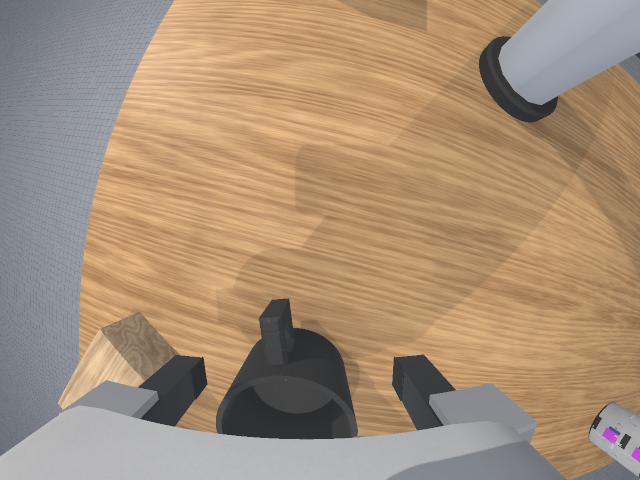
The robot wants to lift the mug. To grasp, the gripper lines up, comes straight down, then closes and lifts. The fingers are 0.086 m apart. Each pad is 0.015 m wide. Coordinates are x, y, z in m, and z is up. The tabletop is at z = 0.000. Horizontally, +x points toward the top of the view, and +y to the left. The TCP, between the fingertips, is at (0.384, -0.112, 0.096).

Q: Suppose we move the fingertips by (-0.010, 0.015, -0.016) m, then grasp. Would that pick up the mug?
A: No.

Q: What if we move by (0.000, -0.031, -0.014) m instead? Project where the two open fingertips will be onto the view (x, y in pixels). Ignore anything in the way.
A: (275, 363) and (444, 354)

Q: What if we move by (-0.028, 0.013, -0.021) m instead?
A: (203, 396) and (356, 400)
